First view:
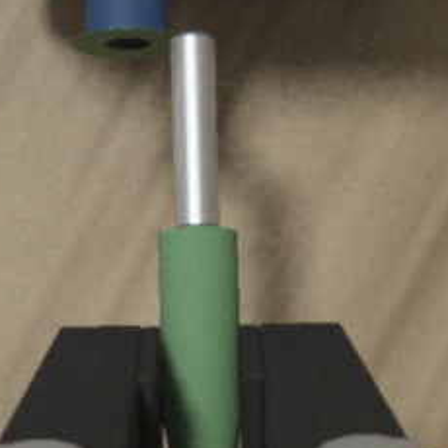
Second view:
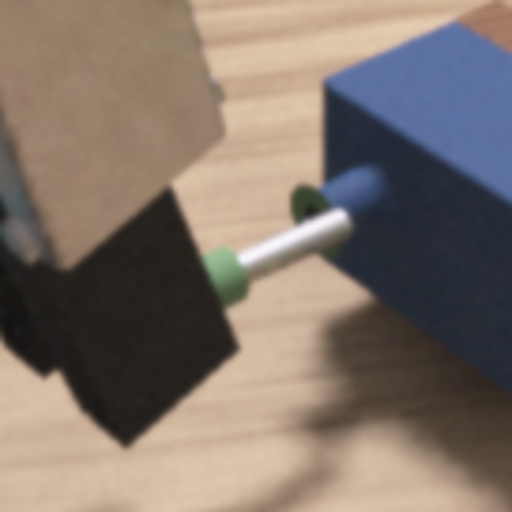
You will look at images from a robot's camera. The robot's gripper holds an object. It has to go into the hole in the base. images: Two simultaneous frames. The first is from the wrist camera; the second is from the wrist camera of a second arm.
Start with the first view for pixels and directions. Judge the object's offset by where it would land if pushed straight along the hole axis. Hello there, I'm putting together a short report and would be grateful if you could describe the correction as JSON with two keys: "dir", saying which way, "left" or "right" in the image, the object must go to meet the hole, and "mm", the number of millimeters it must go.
{"dir": "left", "mm": 6}

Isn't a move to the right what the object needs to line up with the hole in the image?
No

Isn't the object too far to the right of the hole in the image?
Yes

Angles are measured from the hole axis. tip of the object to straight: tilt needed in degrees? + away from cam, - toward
-2°

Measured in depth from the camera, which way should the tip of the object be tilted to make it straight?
Toward the camera

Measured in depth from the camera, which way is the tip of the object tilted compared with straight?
Away from the camera

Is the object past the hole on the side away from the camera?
No

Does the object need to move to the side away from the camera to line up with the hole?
Yes

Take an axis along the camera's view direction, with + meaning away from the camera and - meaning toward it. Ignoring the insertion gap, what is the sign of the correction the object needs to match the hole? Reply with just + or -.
+
